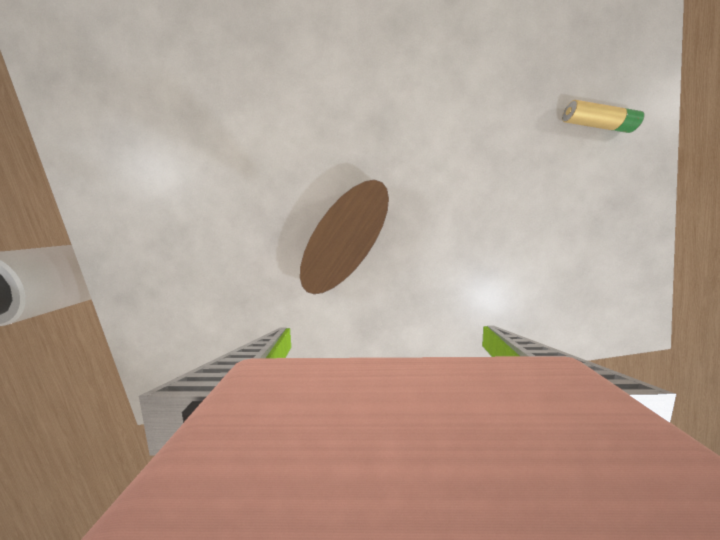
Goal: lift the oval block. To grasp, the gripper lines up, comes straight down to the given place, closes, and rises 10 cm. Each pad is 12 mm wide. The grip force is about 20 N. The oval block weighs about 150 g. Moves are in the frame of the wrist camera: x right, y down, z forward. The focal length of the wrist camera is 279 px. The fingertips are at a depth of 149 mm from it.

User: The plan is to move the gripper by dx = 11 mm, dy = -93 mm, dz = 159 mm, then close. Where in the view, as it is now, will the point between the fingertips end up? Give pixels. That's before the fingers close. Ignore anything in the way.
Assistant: (382, 218)

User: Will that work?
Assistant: No

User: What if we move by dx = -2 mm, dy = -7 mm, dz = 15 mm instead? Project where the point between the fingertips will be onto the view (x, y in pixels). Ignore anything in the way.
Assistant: (380, 318)

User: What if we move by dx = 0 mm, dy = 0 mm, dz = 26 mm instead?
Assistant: (382, 326)
